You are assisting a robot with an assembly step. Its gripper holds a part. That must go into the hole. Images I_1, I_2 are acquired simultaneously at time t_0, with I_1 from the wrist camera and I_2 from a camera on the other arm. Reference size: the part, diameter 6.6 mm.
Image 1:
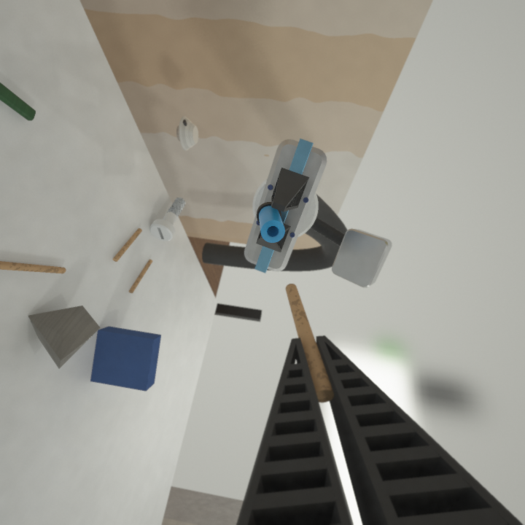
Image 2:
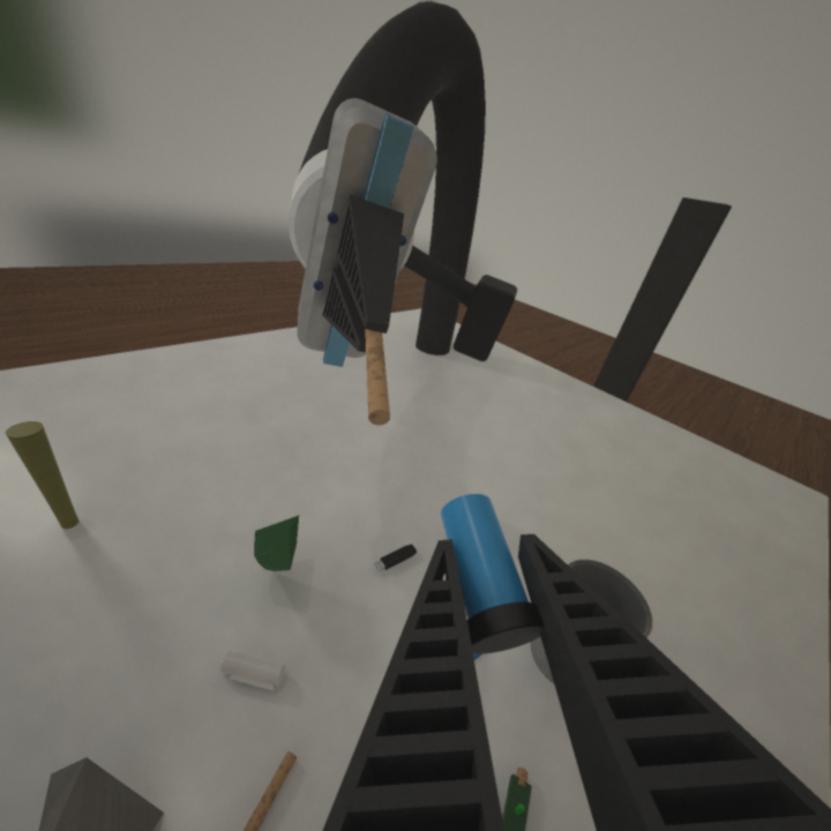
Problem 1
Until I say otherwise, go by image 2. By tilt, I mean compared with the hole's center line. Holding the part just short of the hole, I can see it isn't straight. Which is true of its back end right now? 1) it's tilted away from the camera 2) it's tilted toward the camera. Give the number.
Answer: 1
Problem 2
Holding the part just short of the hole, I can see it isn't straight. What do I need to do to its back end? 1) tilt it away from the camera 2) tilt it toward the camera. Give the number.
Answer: 2
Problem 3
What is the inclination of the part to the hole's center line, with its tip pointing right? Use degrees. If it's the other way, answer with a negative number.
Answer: -3.7
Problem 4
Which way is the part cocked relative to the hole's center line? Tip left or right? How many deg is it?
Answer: Left, 3.7 deg
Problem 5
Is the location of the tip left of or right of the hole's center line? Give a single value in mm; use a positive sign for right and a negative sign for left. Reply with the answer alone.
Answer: -18.3
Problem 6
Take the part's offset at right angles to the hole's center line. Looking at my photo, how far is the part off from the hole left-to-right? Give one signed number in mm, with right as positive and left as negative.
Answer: -18.3 mm
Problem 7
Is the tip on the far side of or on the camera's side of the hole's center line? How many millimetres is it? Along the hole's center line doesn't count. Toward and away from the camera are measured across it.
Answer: Camera's side, 18.6 mm
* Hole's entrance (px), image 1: (272, 231)
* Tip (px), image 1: (291, 288)
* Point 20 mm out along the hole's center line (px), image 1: (276, 245)
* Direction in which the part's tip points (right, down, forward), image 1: [-0.06, -0.43, 0.90]
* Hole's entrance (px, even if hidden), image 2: (466, 508)
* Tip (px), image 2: (379, 417)
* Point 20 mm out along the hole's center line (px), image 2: (449, 455)
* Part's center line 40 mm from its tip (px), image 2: (374, 343)
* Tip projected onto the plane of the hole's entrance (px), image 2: (391, 489)
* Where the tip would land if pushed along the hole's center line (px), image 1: (284, 265)
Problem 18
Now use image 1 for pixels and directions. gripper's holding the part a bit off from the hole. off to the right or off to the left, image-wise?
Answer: to the right
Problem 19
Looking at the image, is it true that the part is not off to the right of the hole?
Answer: No
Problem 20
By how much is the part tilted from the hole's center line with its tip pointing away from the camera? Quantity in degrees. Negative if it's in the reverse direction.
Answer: 4.0
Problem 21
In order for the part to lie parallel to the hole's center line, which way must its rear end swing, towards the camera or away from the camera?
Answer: Away
